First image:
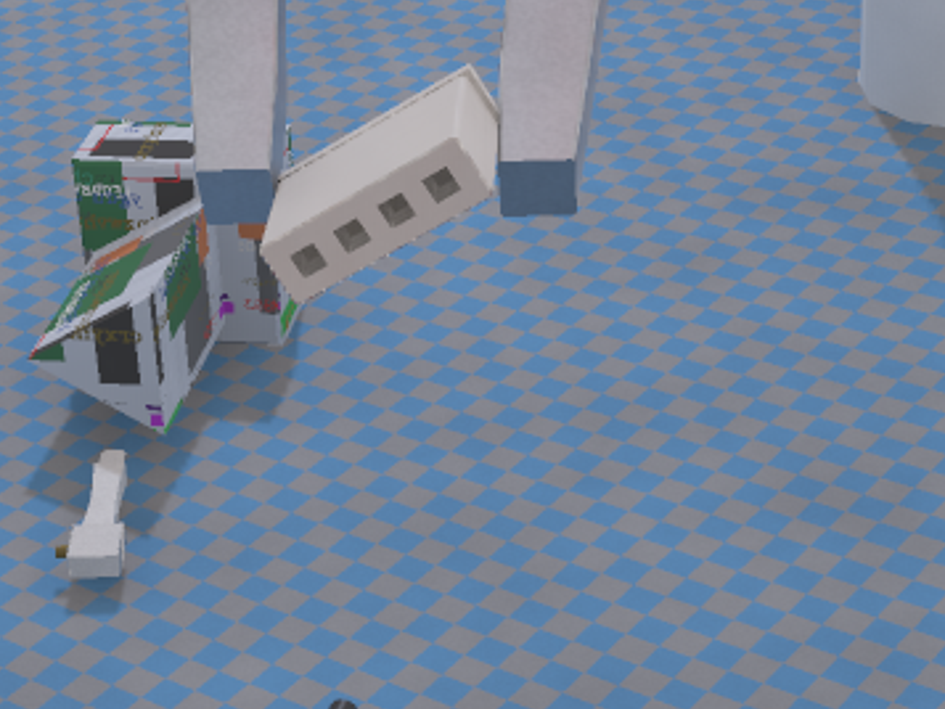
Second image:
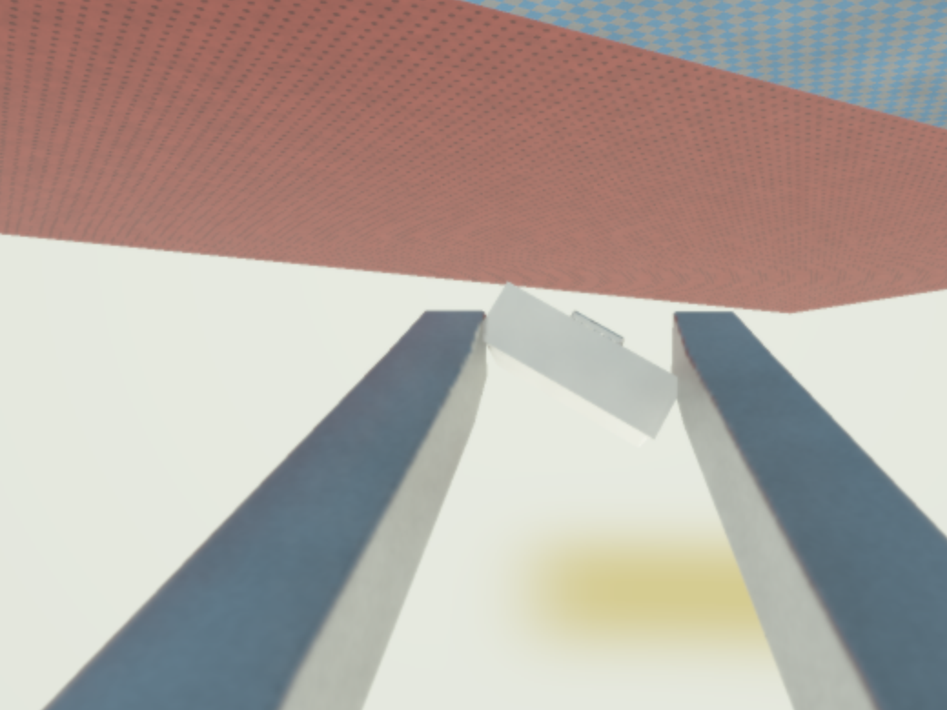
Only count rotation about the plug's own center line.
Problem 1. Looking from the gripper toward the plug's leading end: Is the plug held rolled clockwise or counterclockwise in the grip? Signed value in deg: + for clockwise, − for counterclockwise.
+30
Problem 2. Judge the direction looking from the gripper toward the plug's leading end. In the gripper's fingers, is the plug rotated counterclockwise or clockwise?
Clockwise
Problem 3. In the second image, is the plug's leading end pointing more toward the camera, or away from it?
Away
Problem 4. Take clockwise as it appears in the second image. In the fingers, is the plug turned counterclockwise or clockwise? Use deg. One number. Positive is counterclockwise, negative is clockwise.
-30
